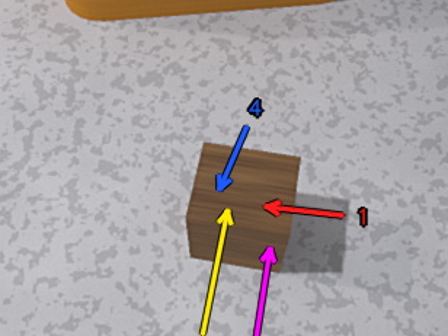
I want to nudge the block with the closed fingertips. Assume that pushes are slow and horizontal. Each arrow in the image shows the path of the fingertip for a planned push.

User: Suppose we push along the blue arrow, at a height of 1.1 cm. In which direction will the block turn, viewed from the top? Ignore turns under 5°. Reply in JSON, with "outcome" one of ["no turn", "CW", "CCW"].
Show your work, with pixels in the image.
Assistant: The push goes from (246, 127) to (219, 188).
In the image, it goes mostly down.
The center of mass is at (242, 210). Projected to the push's height, it's at (242, 215).
The push's line passes left of the center of mass.
Pushing down, left of the center of mass, turns it counterclockwise.
Answer: {"outcome": "CCW"}
